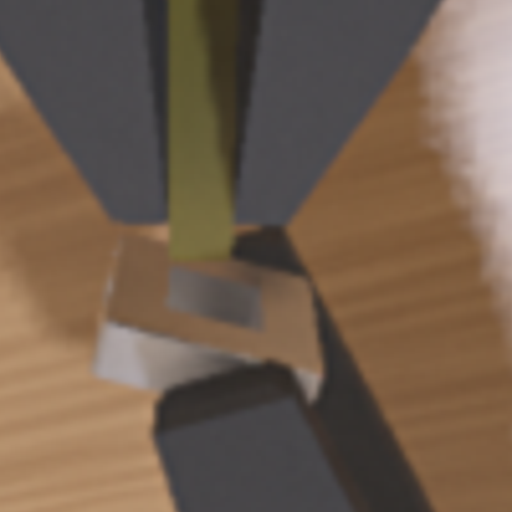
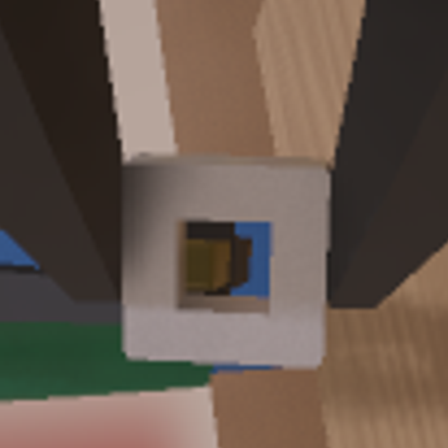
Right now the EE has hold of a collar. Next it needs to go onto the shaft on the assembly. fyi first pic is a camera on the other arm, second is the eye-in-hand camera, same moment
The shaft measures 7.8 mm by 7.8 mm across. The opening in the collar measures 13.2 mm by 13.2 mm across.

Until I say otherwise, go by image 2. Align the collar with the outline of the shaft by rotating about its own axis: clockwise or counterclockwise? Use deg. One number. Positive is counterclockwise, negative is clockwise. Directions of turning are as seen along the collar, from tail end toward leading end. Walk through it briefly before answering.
Across its leading end, its midline runs from (132, 249) to (327, 256)
Matched to the shaft, that would run from (132, 247) to (327, 258)
So it's rolled about 1° counterclockwise
Answer: -1

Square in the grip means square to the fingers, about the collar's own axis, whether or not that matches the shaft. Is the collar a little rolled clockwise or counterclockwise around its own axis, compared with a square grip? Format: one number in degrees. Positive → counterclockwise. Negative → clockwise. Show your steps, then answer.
Across its leading end, its midline runs from (132, 249) to (327, 256)
Square in the fingers, that would run from (132, 247) to (327, 257)
So it's rolled about 1° counterclockwise
Answer: 1

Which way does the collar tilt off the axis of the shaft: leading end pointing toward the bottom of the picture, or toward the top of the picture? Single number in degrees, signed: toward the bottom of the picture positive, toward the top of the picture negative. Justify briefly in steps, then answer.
Leading end at (229, 252)
10 mm back along its center line: (221, 271)
If it were straight, that would be at (224, 253)
The difference has a component of 18.7 px toward the bottom of the picture
At about 7.31 px/mm, that's 18.7 / 7.31 = 2.6 mm
Its tail end leans asin(2.6 / 10) = 15° that way, so its leading end points toward the top of the picture
Answer: -15
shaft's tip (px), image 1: (199, 250)
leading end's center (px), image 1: (215, 297)
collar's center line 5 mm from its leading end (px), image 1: (205, 329)
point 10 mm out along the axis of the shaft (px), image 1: (199, 319)
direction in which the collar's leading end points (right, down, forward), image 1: [0.27, -0.89, -0.37]
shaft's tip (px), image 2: (189, 264)
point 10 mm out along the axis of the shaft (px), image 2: (182, 265)
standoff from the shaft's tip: 10.4 mm
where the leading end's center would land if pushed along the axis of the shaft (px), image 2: (233, 252)
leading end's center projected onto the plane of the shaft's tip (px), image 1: (217, 228)
